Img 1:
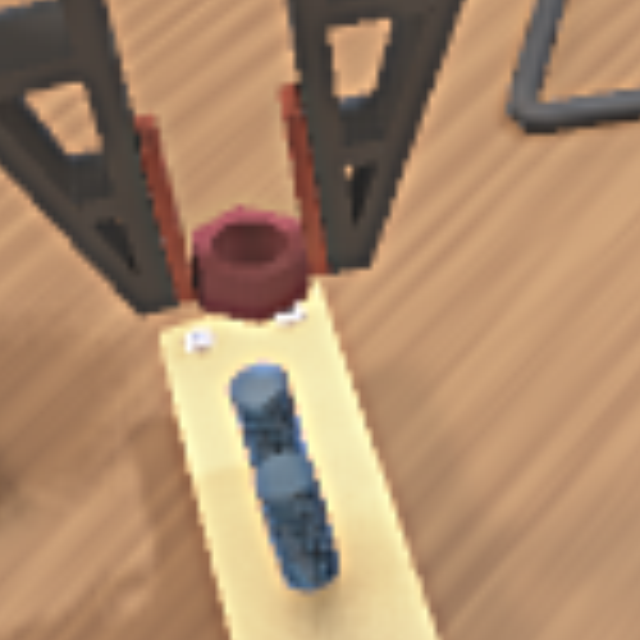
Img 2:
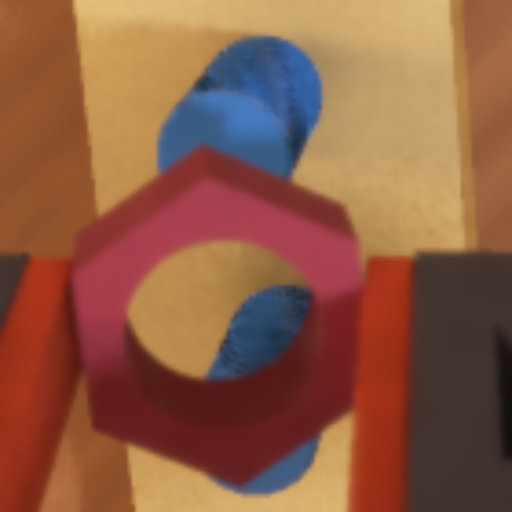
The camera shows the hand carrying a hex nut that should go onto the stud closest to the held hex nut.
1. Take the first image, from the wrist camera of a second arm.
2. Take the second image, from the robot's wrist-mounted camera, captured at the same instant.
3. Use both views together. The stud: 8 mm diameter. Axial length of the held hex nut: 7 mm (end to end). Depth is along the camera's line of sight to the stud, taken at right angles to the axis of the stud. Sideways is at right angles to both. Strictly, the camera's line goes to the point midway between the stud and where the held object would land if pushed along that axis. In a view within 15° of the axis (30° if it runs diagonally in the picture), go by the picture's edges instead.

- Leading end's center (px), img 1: (250, 287)
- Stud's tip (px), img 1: (257, 382)
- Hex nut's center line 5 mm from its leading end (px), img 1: (249, 254)
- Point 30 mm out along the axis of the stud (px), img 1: (206, 198)
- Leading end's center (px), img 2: (217, 291)
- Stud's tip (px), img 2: (222, 158)
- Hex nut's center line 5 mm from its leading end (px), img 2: (222, 324)
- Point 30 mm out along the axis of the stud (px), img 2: (115, 332)
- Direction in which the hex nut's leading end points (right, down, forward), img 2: [-0.15, -0.34, 0.93]
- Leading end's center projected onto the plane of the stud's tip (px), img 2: (264, 198)
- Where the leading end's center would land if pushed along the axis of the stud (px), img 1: (277, 390)
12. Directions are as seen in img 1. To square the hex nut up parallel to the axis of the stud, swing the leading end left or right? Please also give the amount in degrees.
11 deg right
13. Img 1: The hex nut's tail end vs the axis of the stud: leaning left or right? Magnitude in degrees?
11 deg right
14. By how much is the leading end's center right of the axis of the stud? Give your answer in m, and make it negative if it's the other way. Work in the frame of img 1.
+0.002
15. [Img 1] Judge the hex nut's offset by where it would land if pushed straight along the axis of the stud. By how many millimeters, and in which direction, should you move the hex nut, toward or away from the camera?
2 mm away from the camera
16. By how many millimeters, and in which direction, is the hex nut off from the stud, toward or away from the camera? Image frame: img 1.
2 mm toward the camera
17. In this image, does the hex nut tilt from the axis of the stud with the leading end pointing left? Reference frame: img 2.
Yes
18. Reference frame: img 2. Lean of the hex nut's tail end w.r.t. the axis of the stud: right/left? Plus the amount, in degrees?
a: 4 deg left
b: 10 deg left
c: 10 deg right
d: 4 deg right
c
